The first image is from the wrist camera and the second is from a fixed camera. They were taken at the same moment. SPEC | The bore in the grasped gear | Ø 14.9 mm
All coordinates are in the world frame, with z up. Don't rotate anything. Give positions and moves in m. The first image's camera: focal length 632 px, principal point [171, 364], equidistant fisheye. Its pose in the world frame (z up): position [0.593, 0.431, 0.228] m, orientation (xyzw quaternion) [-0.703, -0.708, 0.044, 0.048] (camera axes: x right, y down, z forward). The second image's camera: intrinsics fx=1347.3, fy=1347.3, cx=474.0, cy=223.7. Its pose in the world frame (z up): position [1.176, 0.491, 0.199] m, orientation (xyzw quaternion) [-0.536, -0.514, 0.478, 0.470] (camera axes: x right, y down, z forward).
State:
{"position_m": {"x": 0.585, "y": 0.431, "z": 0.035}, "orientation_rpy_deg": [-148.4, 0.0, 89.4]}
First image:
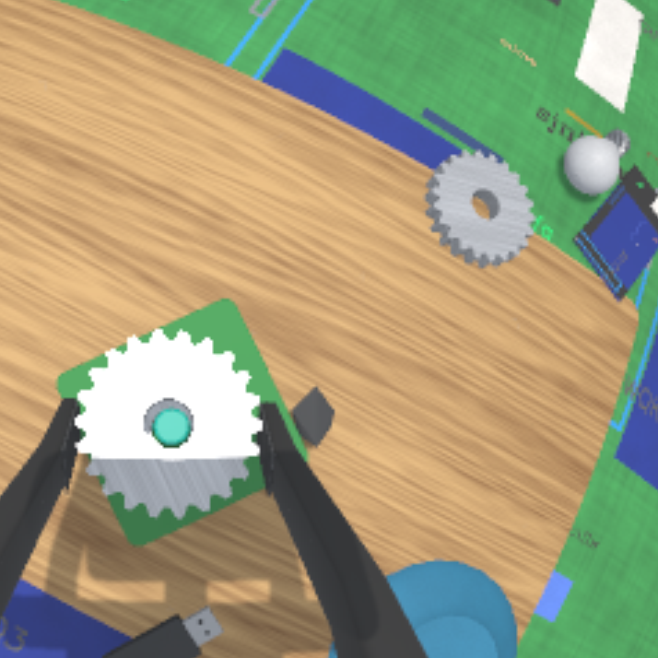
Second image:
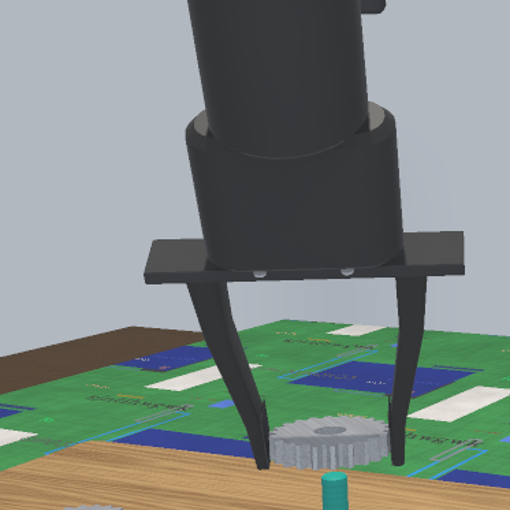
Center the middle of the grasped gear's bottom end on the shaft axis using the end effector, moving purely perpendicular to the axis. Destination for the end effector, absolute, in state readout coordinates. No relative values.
{"x": 0.585, "y": 0.432, "z": 0.035}

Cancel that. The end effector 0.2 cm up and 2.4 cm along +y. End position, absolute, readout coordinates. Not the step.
{"x": 0.585, "y": 0.455, "z": 0.037}
